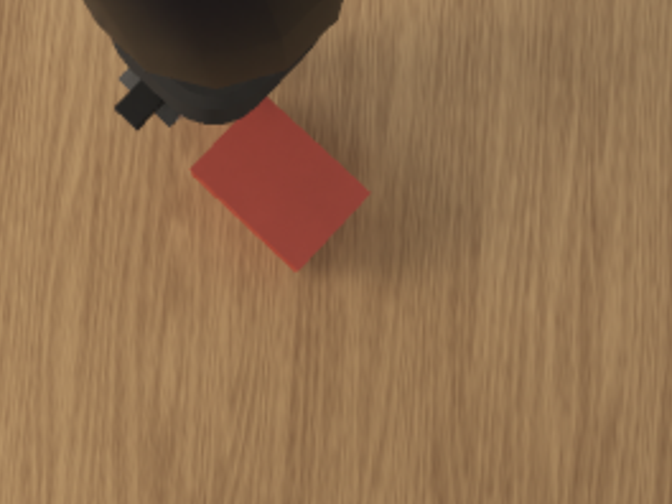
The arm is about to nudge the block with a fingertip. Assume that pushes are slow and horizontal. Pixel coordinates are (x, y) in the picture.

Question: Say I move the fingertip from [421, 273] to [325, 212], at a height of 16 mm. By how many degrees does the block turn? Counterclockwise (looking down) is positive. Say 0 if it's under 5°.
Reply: 0
